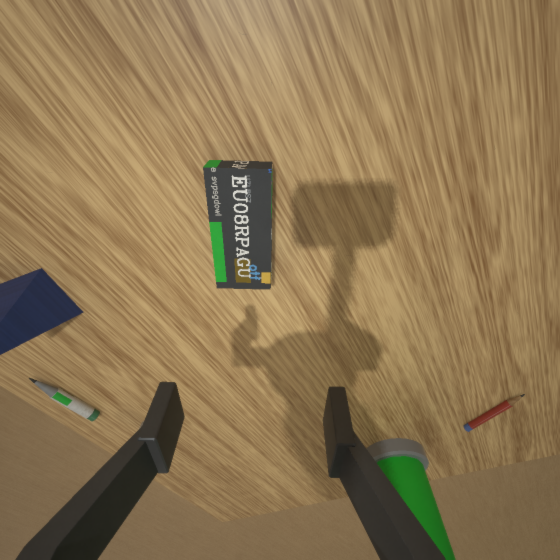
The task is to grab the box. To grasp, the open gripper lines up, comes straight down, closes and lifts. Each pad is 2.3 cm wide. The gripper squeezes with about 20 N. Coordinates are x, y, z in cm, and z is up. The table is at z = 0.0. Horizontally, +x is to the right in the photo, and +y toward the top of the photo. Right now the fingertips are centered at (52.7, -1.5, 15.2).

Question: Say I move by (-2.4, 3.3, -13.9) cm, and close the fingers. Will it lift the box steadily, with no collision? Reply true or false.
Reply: true

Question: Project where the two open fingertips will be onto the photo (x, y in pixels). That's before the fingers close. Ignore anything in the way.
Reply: (192, 211) and (276, 213)

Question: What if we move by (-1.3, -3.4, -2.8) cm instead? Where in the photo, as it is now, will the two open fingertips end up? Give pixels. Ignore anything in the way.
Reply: (182, 392) and (292, 395)

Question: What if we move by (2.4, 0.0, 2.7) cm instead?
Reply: (224, 464) and (397, 469)
